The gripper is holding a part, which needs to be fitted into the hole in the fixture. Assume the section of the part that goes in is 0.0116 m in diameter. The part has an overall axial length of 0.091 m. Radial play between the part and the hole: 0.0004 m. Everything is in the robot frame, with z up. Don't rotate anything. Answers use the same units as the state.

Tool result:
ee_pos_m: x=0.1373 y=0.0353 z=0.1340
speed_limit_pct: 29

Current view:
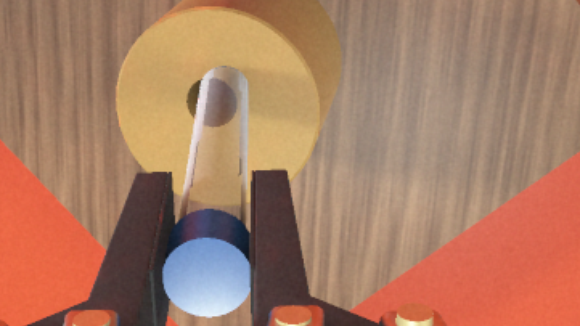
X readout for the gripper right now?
0.1373 m
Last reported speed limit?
29%
